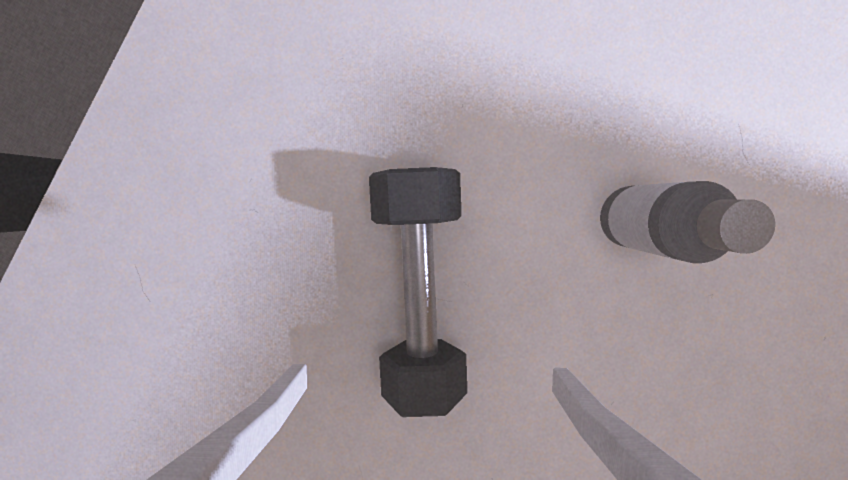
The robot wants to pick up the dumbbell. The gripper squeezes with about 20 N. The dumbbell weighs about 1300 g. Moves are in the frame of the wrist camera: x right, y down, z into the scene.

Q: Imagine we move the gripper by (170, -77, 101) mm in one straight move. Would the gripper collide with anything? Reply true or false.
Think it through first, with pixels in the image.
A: Path of the gripper's tip: (429, 378) to (705, 193)
Height above the table: 189 mm to 77 mm
After 138 mm, a finger hits the bottle at (733, 246).
Answer: true

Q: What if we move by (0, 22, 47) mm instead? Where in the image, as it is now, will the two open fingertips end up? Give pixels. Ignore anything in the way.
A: (336, 389) and (519, 391)

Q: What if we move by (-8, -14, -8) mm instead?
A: (276, 343) and (537, 347)

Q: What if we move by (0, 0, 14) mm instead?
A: (317, 364) and (540, 367)

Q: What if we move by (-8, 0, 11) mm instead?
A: (294, 367) and (522, 370)

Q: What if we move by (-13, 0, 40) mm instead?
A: (304, 345) and (494, 348)

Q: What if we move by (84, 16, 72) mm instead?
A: (503, 359) and (665, 361)

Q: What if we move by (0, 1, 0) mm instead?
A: (306, 379) and (552, 382)

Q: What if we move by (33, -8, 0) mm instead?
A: (401, 355) and (648, 358)
